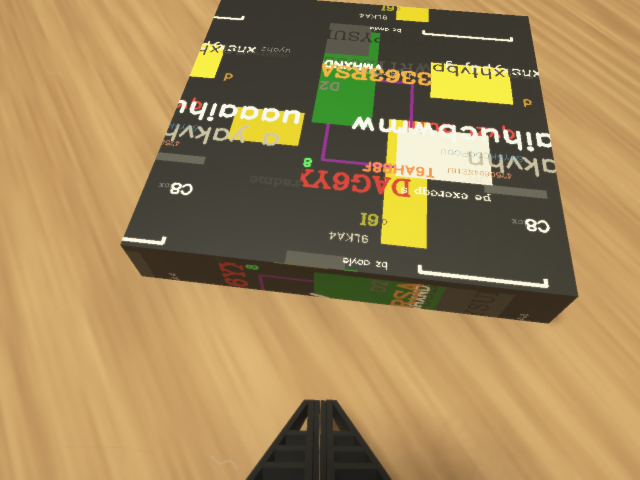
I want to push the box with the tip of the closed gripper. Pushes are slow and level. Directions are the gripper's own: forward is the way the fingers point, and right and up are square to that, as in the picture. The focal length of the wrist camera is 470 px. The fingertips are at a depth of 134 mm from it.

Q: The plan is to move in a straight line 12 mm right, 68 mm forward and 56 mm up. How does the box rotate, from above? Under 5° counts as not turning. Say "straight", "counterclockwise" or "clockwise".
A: straight
